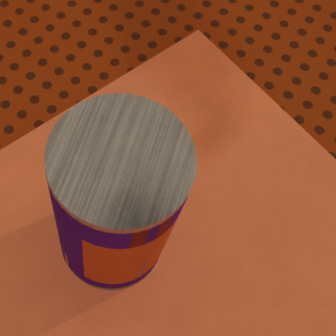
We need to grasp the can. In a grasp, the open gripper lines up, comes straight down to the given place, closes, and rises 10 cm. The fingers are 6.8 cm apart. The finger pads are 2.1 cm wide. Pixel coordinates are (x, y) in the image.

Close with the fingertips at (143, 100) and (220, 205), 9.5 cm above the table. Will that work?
No
